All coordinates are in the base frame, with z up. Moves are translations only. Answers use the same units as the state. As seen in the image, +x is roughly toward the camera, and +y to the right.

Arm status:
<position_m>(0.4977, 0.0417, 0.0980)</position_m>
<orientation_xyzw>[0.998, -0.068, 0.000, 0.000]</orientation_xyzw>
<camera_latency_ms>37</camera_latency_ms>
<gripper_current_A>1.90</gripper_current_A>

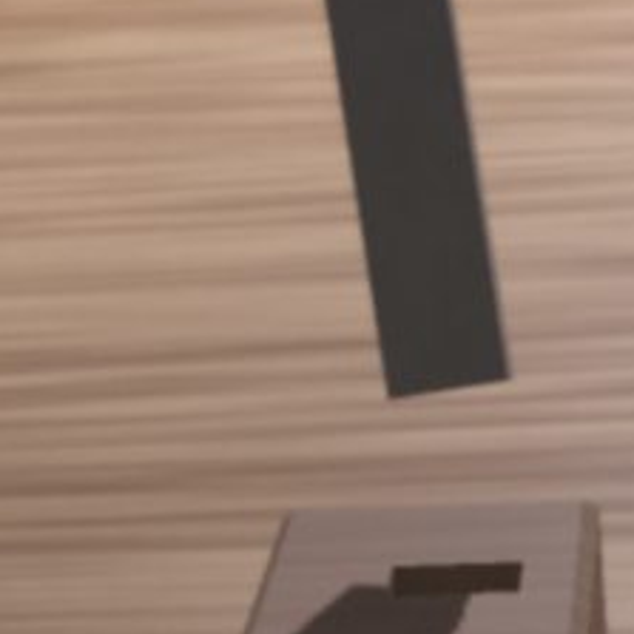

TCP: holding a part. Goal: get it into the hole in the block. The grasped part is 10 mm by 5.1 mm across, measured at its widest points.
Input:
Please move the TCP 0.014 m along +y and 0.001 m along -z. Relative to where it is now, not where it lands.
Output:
(0.0000, 0.0140, -0.0010)
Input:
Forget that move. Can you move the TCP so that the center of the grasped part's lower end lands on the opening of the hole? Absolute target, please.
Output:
(0.5091, 0.0404, 0.0864)
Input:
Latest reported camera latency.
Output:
37 ms
